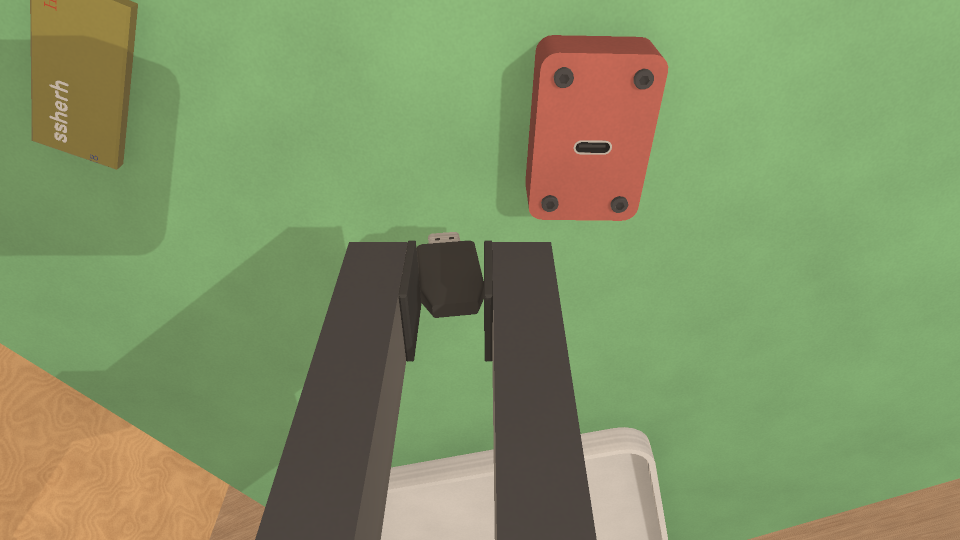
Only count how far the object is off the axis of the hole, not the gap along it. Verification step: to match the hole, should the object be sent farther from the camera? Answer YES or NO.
NO
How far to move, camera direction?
16.9 mm toward the camera.
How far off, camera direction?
16.9 mm too far from the camera.
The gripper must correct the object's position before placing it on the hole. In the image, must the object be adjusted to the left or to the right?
To the right
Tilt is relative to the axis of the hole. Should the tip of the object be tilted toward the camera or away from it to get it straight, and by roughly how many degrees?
Toward the camera, 2°
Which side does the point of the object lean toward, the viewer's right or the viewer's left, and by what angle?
The viewer's left, 8°
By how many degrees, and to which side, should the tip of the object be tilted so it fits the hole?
8° to the right
